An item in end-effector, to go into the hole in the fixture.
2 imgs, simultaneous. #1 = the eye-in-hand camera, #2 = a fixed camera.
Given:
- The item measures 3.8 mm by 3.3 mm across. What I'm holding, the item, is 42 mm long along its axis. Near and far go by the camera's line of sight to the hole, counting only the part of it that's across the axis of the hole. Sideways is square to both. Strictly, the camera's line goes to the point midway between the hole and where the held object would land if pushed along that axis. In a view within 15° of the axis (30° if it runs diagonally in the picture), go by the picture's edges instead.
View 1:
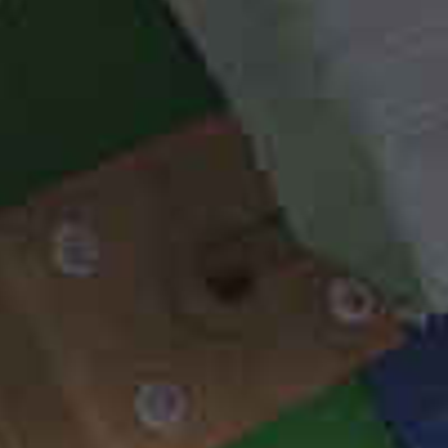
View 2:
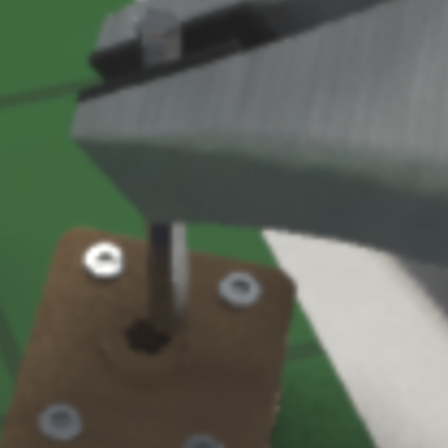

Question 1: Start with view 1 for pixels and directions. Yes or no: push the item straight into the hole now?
No. Tilt the item's rear end 5° toward the top of the picture, pivoting on its tip. Move the item 1.9 mm toward the bottom of the picture and 1.2 mm further from the camera. Then push it straight in.
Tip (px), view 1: [215, 259]
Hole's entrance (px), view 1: [232, 277]
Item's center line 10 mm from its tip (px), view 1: [280, 237]
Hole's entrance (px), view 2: [146, 335]
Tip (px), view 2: [168, 320]
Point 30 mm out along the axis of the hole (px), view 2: [167, 139]
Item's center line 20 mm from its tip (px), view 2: [163, 187]
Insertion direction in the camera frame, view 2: [-0.02, 0.68, 0.73]
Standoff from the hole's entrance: 1.3 mm
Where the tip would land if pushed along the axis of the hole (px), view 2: [167, 328]
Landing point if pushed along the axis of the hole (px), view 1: [208, 264]
